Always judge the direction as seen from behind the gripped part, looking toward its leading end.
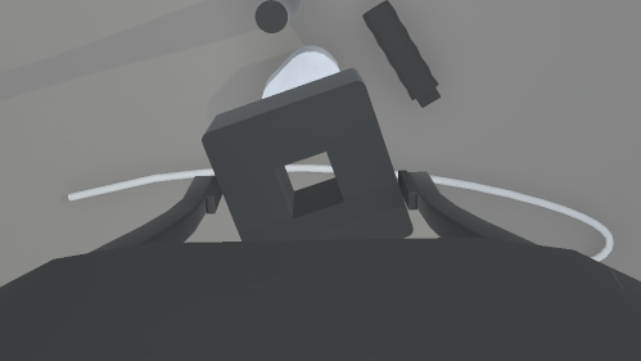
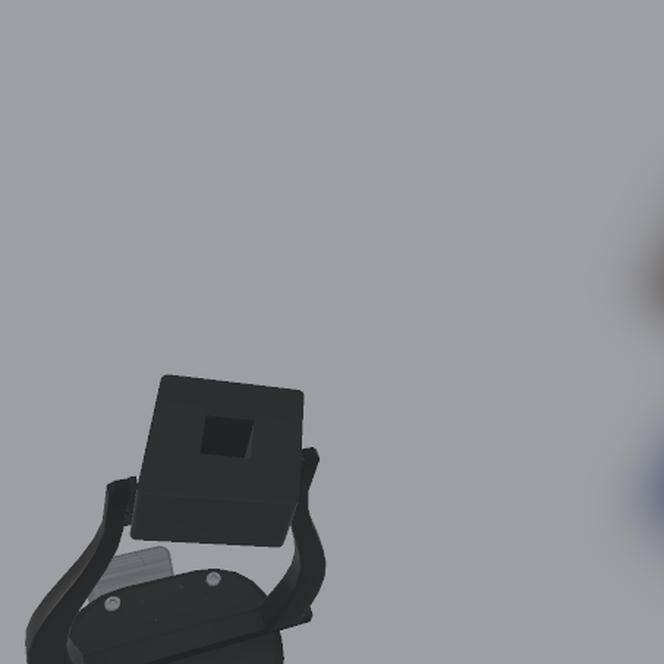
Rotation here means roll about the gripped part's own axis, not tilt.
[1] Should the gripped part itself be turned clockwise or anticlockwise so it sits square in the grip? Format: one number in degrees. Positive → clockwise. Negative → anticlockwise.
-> 18.3
